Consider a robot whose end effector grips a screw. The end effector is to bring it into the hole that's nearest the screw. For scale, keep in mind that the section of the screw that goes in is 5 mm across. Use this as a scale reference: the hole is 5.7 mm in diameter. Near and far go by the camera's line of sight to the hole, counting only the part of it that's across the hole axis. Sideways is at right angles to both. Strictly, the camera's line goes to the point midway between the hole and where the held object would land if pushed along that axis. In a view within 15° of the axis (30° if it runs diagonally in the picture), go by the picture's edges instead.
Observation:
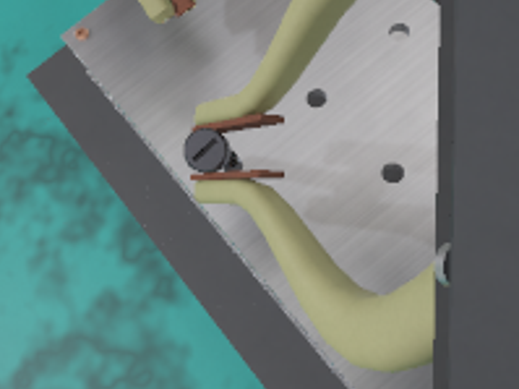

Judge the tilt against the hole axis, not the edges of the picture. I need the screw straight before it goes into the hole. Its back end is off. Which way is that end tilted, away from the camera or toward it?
Toward the camera.
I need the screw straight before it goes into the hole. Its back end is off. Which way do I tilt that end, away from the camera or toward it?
Away from the camera.
